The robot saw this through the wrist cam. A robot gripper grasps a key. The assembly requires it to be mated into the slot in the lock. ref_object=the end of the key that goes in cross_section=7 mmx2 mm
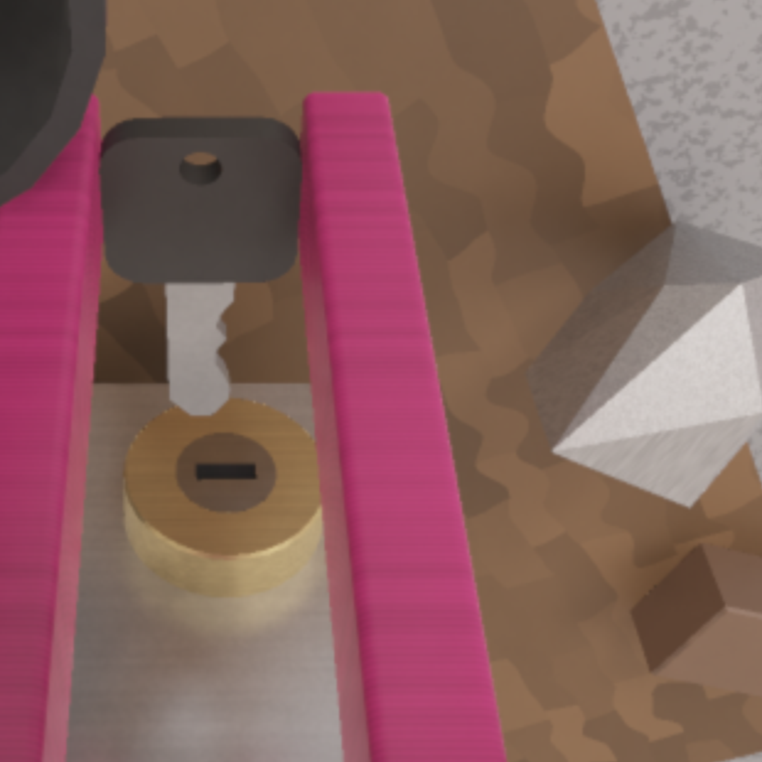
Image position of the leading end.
[201, 409]
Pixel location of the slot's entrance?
[225, 471]
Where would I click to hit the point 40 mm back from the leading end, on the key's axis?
[200, 133]
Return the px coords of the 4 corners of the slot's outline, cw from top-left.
[195, 463], [255, 463], [256, 479], [196, 480]
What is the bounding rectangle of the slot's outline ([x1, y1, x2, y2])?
[195, 463, 256, 480]
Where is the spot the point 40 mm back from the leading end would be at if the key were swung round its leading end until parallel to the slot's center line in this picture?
[215, 120]
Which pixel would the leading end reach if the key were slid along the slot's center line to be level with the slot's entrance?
[195, 526]
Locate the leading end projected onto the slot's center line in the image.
[233, 354]
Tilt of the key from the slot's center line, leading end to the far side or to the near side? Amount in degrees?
far side, 3 degrees
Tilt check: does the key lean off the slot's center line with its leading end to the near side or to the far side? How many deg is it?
far side, 3 degrees
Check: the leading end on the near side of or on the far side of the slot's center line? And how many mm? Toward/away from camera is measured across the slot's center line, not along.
near side, 9 mm
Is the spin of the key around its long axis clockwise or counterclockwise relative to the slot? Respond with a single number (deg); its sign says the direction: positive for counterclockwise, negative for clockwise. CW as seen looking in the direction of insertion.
-2
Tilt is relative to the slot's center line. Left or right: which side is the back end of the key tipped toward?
Left
